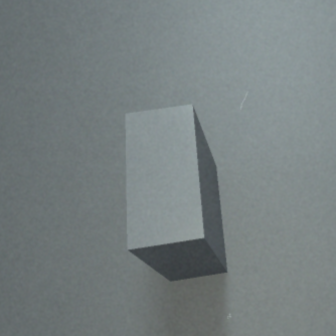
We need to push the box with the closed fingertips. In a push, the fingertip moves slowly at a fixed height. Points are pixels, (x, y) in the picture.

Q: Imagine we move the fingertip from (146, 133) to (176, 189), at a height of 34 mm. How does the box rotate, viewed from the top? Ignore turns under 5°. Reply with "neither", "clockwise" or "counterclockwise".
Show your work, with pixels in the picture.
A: In the picture, it goes mostly down.
The center of mass is at (180, 199). Projected to the push's height, it's at (185, 206).
The push's line passes through the center of mass.
Pushing down, through the center of mass, slides it with almost no turn.
Answer: neither
